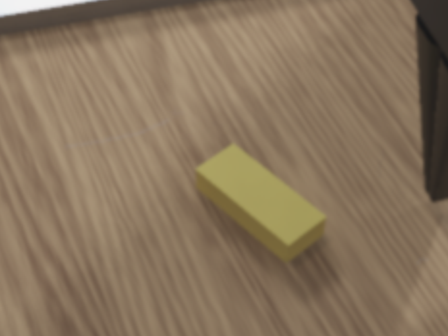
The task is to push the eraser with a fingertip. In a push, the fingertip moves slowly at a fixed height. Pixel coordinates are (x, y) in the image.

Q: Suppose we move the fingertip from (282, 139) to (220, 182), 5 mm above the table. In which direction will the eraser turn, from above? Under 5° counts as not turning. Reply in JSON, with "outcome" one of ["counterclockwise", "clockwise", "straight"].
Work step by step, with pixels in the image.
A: In the image, it goes mostly left.
The center of mass is at (259, 201).
The push's line passes above the center of mass.
Pushing left, above the center of mass, turns it counterclockwise.
Answer: {"outcome": "counterclockwise"}
